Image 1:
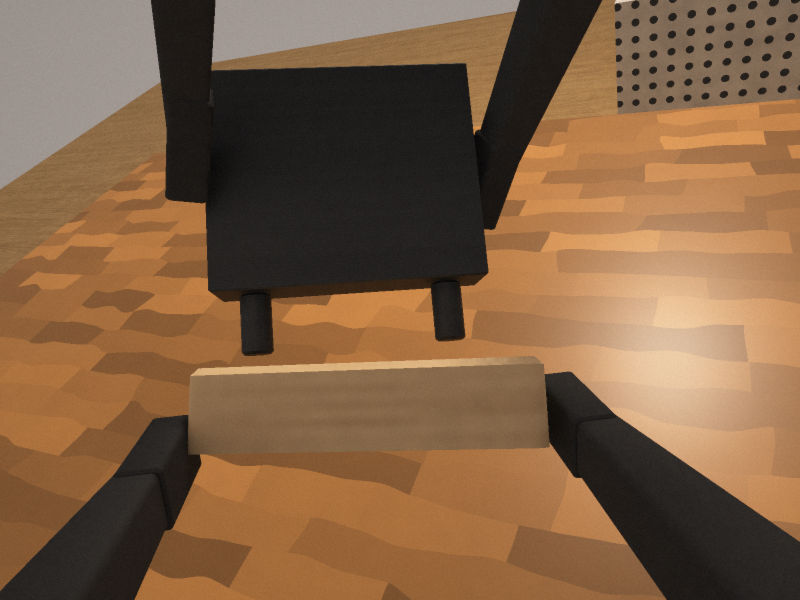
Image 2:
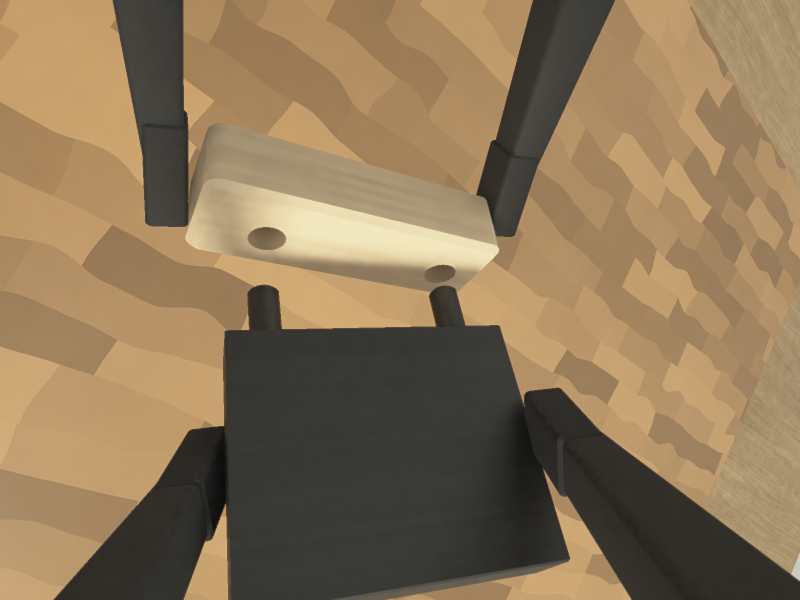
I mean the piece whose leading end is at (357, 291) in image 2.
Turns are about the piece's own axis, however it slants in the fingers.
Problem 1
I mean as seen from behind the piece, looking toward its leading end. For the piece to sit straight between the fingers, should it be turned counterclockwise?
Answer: Yes
